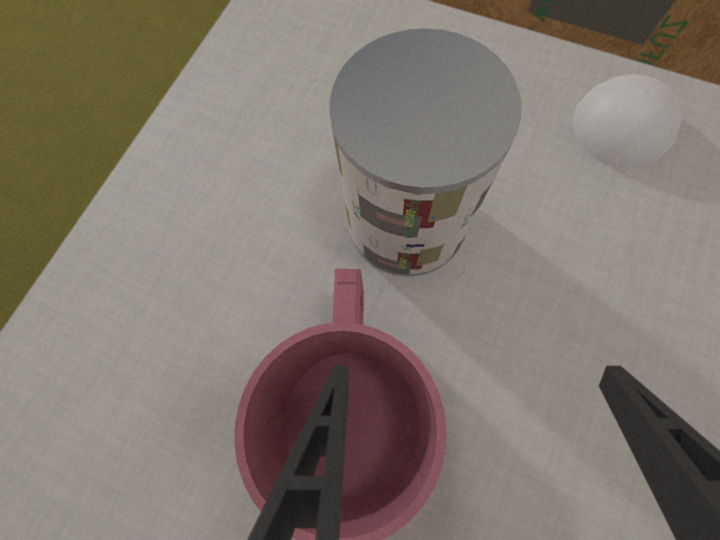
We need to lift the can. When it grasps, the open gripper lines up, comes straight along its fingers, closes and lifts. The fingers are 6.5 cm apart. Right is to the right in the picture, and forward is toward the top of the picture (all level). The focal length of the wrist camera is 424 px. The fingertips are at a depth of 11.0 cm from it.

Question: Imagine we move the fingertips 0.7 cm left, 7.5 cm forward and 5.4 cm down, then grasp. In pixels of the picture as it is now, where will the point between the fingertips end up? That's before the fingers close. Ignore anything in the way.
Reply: (417, 207)

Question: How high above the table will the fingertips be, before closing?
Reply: 7.9 cm

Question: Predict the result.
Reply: It slips out as the fingers close.
